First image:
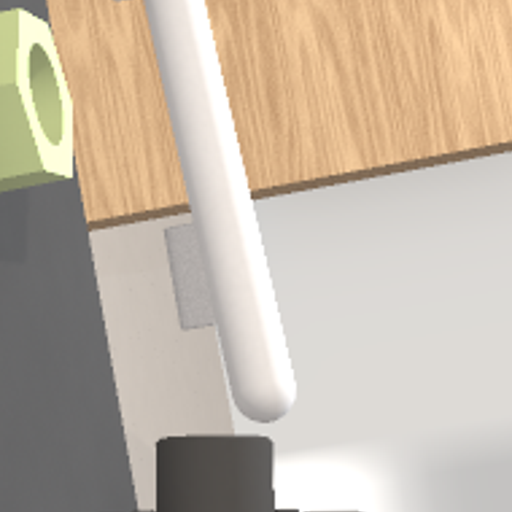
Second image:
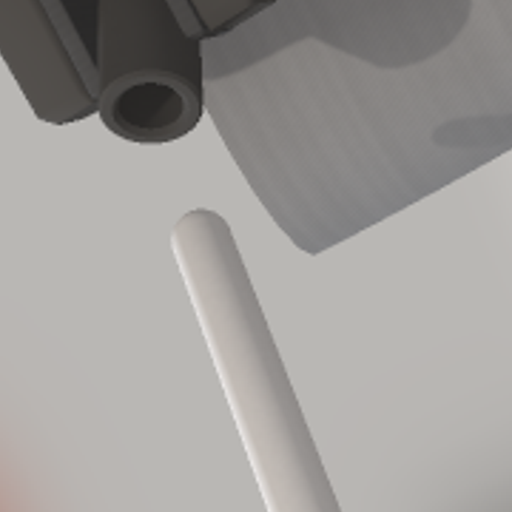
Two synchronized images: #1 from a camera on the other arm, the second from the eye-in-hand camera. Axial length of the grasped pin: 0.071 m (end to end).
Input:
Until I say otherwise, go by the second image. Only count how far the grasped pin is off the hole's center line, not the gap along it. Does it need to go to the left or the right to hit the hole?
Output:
left

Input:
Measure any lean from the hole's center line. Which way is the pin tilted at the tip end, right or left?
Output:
Left

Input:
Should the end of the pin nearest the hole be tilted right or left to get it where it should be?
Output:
right

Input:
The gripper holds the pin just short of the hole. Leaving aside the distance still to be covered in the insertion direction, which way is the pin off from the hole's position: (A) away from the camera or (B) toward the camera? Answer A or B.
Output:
A
